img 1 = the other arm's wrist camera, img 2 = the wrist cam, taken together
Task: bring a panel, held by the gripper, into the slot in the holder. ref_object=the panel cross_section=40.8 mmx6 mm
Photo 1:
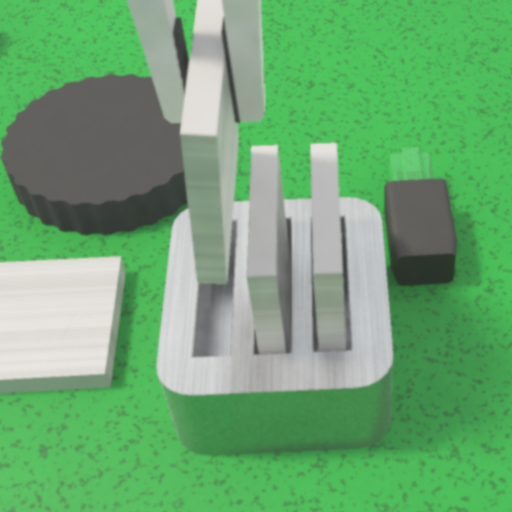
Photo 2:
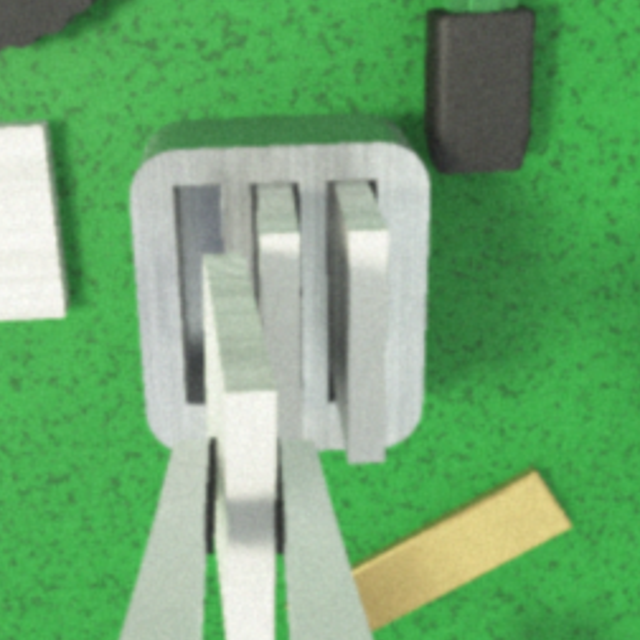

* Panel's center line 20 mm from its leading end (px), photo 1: [213, 138]
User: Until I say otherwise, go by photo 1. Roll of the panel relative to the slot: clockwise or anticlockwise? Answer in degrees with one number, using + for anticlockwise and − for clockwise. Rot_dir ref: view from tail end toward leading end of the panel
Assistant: -1
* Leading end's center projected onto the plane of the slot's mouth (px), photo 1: [233, 288]
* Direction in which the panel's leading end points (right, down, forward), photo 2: [-0.08, -0.42, 0.90]
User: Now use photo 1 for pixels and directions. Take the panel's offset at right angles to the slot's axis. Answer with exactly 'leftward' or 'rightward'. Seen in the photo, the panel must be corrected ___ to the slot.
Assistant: leftward
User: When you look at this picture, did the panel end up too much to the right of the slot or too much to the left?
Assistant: right
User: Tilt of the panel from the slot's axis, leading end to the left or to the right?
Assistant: Left
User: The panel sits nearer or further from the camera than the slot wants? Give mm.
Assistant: Nearer, 2.4 mm.
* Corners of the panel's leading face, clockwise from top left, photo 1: [211, 141], [238, 142], [227, 284], [196, 283]
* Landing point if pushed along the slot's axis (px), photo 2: [226, 308]
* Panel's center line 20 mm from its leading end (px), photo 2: [236, 442]
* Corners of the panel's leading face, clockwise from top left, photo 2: [203, 253], [243, 252], [244, 474], [208, 476]
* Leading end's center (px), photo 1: [218, 208]
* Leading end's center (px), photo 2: [224, 370]
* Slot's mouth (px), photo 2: [202, 300]
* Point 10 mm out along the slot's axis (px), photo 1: [209, 254]
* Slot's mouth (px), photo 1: [215, 284]
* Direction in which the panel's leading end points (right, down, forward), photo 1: [-0.10, 0.54, 0.84]
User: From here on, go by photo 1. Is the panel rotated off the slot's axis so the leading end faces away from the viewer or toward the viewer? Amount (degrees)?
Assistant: Away, 5 deg
